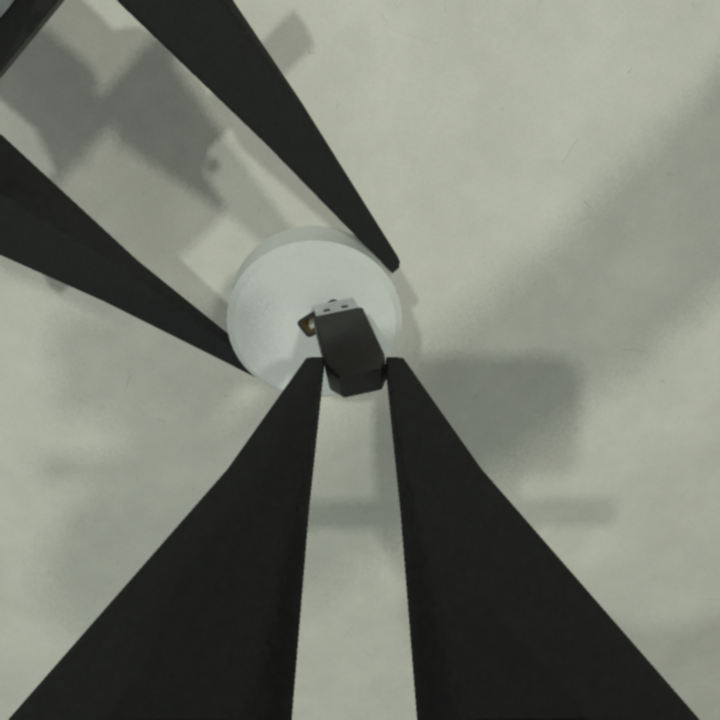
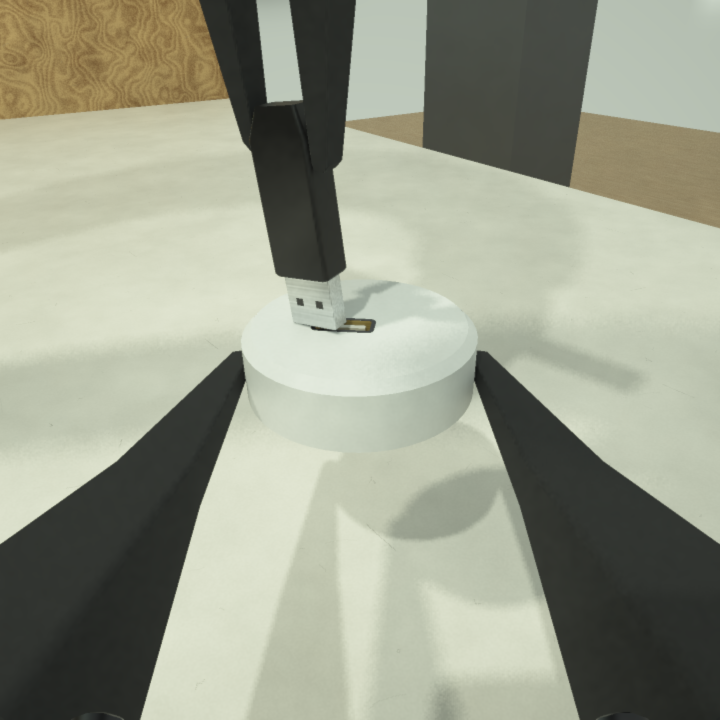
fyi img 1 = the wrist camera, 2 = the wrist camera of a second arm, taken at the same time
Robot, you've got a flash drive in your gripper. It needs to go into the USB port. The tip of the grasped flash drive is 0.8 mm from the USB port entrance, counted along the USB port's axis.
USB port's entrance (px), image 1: (321, 318)
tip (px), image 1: (334, 307)
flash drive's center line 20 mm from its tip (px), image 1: (344, 336)
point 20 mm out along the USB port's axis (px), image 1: (323, 350)
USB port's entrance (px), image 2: (343, 324)
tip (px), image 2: (319, 322)
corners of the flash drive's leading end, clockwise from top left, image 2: (292, 323), (304, 314), (347, 322), (335, 330)
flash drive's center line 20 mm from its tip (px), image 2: (305, 236)
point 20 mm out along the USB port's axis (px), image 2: (340, 239)
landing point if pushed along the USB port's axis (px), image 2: (319, 325)
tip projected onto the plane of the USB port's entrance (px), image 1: (334, 306)

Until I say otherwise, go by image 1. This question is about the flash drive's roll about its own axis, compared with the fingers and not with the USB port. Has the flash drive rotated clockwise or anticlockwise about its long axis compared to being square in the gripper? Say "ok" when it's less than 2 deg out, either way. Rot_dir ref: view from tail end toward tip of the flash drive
anticlockwise

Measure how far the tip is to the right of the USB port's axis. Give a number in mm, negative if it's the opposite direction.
4.0

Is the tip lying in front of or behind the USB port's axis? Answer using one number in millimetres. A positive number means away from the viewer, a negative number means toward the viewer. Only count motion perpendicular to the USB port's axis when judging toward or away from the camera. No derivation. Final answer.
-3.5

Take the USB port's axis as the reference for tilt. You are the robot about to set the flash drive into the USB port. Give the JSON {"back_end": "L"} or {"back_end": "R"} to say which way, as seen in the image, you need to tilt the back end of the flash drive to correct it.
{"back_end": "L"}

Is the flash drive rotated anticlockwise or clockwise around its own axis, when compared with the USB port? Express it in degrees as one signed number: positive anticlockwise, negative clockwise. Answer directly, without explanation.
-25

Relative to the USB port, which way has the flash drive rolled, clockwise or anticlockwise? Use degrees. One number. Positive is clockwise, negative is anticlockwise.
25

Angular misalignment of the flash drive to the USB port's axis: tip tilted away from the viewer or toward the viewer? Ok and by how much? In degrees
2 deg away

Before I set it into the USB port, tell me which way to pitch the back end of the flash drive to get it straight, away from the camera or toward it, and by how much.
Away from the camera by 2°

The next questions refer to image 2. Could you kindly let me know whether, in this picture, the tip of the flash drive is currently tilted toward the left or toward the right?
The tip is tilted toward the right.

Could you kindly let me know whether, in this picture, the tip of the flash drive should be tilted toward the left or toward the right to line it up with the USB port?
The tip should be tilted toward the left.
